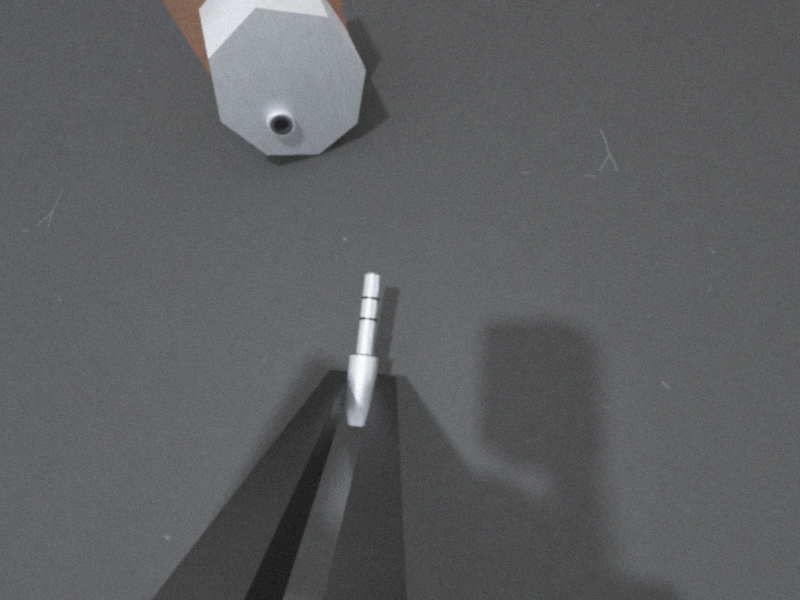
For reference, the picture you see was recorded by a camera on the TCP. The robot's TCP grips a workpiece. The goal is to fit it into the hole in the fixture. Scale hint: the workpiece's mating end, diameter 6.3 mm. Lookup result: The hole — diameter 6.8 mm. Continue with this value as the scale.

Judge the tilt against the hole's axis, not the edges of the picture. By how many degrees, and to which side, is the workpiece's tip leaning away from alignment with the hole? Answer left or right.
24 degrees, right
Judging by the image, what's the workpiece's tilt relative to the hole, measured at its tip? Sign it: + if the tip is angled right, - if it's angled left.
24°
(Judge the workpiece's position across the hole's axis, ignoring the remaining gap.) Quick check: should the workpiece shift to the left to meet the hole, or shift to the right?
It should shift to the left.
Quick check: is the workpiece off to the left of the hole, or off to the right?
It's off to the right.
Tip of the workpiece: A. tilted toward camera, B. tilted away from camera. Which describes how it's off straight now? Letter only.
A
